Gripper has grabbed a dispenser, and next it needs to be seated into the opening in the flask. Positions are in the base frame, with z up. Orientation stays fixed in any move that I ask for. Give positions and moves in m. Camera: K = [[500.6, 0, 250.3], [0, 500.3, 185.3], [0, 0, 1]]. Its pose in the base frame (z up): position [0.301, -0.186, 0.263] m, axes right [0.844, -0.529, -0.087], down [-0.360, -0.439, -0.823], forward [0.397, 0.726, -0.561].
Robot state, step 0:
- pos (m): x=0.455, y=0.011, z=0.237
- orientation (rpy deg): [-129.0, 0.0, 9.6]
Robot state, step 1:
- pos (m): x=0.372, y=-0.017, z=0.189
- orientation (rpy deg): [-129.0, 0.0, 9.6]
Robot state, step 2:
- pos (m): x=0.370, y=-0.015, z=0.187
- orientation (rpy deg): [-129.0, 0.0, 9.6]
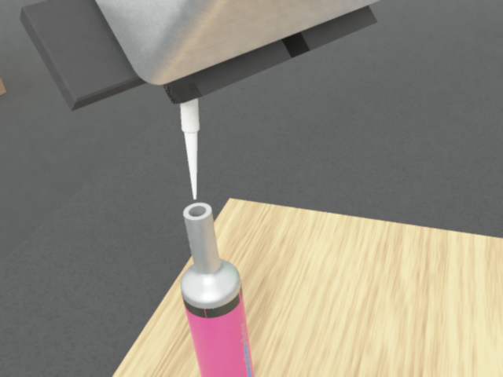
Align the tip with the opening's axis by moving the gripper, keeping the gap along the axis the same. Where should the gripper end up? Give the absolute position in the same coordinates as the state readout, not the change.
x=0.370, y=-0.014, z=0.187
